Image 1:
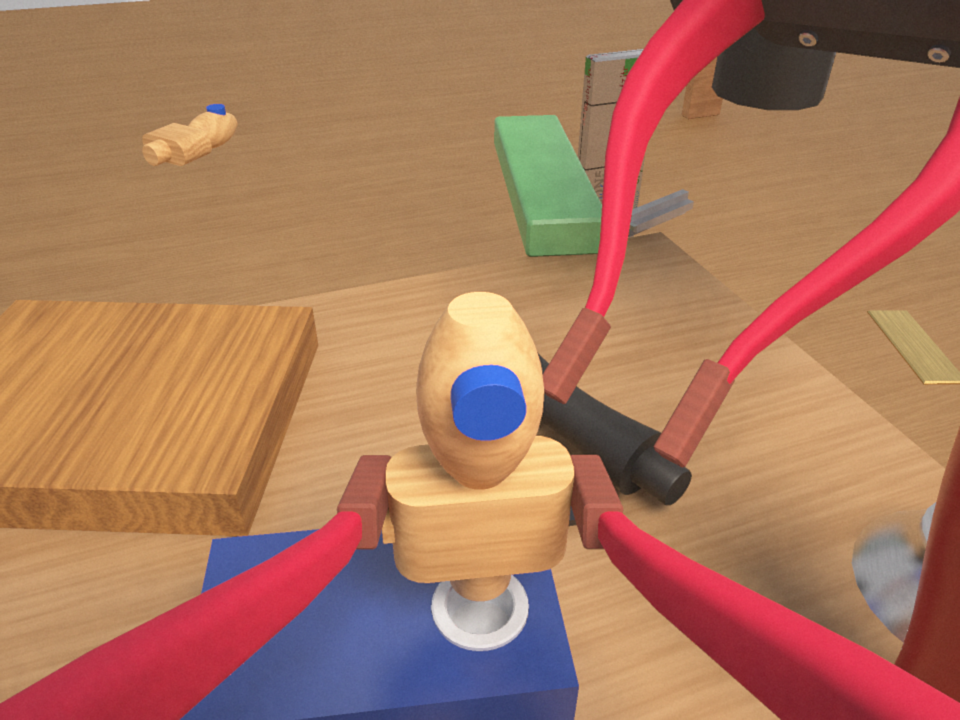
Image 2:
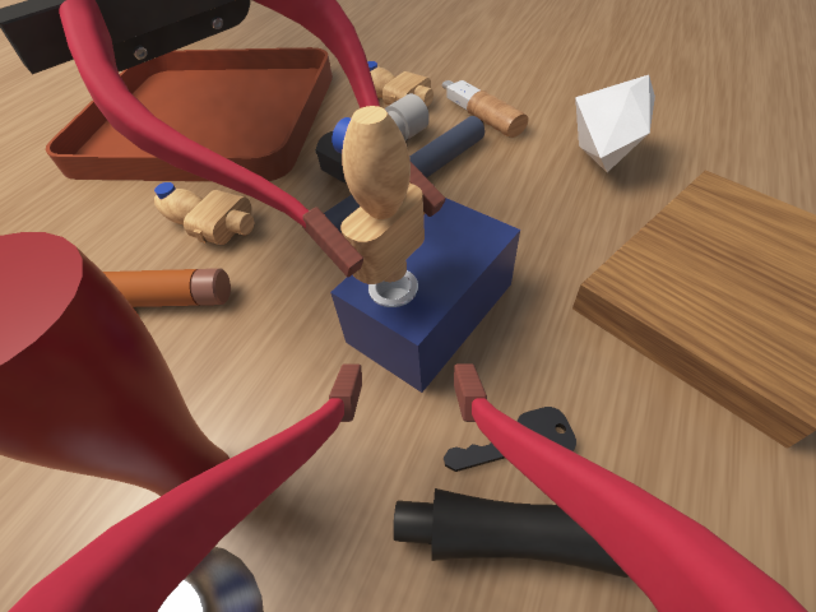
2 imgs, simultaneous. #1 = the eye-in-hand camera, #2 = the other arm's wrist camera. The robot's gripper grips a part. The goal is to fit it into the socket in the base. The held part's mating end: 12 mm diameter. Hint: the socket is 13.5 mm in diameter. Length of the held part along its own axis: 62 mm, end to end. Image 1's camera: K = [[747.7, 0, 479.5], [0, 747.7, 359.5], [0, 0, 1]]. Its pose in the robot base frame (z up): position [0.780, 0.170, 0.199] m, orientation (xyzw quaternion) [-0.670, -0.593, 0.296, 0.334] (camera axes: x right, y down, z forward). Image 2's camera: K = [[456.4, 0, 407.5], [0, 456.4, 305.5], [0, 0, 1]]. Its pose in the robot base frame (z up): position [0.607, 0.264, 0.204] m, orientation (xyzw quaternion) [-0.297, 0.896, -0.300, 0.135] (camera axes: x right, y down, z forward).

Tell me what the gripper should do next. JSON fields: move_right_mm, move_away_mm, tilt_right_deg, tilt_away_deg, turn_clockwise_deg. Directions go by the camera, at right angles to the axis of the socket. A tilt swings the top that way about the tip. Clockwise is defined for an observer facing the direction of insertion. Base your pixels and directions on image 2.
{"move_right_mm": 0.0, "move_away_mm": 0.0, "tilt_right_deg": 0, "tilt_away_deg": 0, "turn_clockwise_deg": 0}
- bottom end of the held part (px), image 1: [480, 576]
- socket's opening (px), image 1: [480, 602]
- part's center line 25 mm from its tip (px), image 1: [480, 486]
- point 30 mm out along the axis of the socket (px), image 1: [480, 500]
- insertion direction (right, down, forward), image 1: [0.00, 0.80, 0.60]
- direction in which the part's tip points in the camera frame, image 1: [0.00, 0.80, 0.60]
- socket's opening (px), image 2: [393, 285]
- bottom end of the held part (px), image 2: [391, 270]
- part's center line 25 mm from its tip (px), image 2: [384, 219]
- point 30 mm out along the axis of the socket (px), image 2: [385, 227]
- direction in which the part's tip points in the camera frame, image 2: [0.06, 0.62, 0.78]
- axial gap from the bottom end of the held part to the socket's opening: 8.5 mm
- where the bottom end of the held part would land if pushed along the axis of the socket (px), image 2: [393, 285]
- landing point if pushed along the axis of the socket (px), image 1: [480, 602]

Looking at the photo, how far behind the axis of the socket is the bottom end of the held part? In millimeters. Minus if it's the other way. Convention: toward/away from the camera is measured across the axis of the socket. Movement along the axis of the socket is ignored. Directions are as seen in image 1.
0.0
